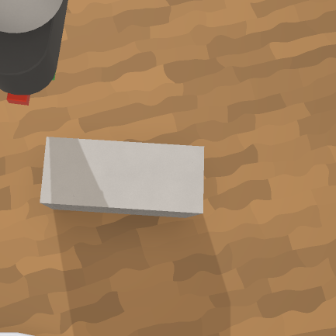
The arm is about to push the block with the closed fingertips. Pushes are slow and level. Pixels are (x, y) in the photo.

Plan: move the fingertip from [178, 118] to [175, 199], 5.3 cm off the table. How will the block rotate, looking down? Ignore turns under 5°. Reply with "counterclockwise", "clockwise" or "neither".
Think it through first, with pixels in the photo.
In the photo, it goes mostly down.
The center of mass is at [121, 180]. Projected to the push's height, it's at [122, 175].
The push's line passes right of the center of mass.
Pushing down, right of the center of mass, turns it clockwise.
Answer: clockwise
